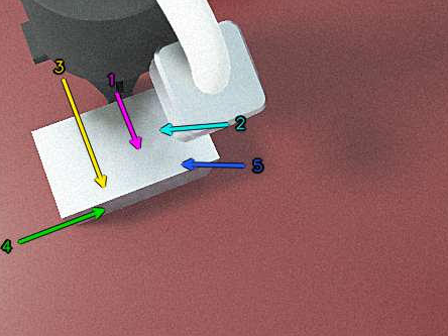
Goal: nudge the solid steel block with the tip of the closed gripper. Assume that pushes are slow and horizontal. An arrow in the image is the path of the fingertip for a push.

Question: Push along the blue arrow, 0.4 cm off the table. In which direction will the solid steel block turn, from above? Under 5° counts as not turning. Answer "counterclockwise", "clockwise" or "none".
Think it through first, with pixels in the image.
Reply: The push goes from (243, 165) to (183, 164).
In the image, it goes mostly left.
The center of mass is at (125, 155). Projected to the push's height, it's at (126, 162).
The push's line passes through the center of mass.
Pushing left, through the center of mass, slides it with almost no turn.
Answer: none
